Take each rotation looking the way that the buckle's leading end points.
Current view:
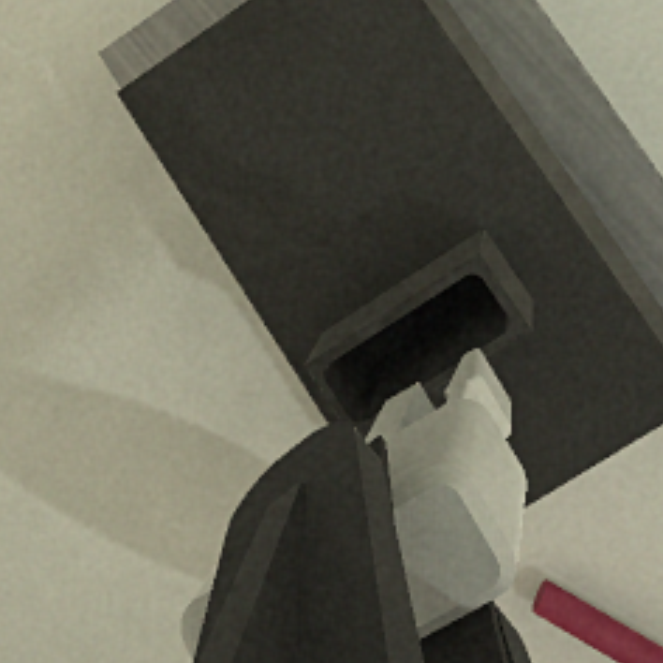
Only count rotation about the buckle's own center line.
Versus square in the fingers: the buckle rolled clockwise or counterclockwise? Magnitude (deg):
clockwise, 5.8°

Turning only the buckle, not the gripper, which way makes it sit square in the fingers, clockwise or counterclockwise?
counterclockwise

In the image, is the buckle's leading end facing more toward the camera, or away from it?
away
